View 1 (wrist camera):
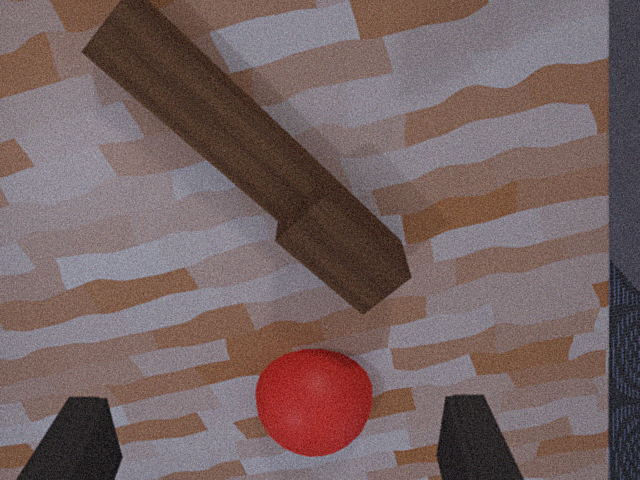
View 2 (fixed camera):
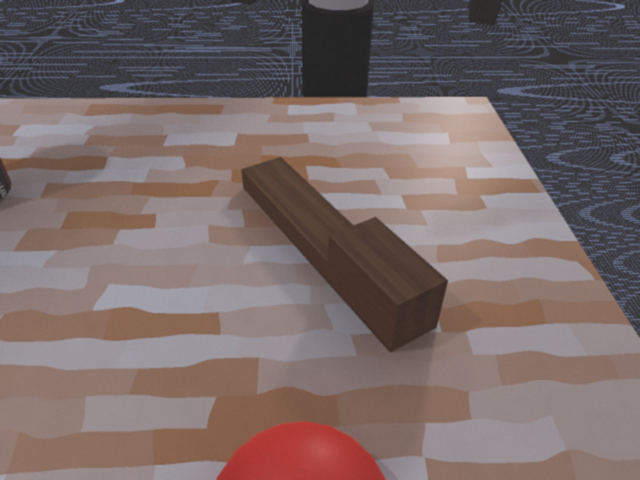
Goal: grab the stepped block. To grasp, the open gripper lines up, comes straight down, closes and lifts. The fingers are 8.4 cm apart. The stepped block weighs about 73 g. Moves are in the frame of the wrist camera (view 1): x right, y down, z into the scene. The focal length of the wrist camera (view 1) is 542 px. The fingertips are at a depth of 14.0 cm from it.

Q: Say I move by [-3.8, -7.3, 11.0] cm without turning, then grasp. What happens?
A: A finger hits the stepped block on the way in.
